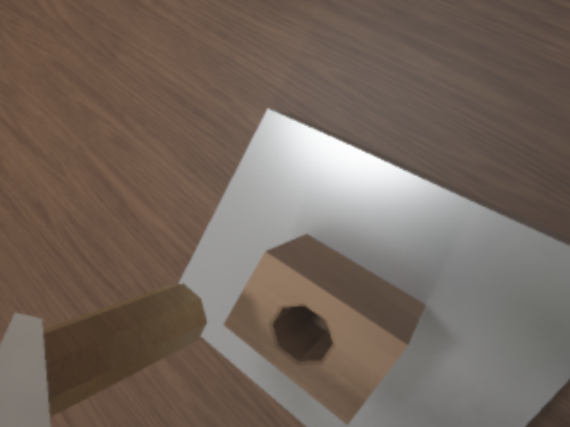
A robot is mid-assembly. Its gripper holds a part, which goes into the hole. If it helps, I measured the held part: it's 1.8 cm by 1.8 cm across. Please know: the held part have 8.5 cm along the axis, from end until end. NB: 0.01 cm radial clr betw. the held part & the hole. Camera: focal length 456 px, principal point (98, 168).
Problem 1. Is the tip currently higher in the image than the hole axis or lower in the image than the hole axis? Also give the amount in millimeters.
Higher, 9.1 mm
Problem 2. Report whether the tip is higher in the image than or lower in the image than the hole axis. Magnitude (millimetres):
Higher, 9.1 mm
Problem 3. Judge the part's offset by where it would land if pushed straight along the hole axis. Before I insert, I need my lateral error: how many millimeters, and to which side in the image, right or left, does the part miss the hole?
28.1 mm, left
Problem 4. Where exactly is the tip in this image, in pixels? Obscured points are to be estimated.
(181, 312)
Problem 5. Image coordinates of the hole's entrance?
(300, 334)
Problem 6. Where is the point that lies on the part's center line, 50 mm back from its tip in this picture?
(63, 363)
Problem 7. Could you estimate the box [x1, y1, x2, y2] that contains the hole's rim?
[272, 306, 331, 362]
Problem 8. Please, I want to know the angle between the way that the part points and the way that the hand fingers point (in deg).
49.4°
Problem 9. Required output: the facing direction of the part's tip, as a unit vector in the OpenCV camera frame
[0.72, -0.04, 0.69]
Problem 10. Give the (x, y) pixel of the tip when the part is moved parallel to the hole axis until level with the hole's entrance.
(222, 291)
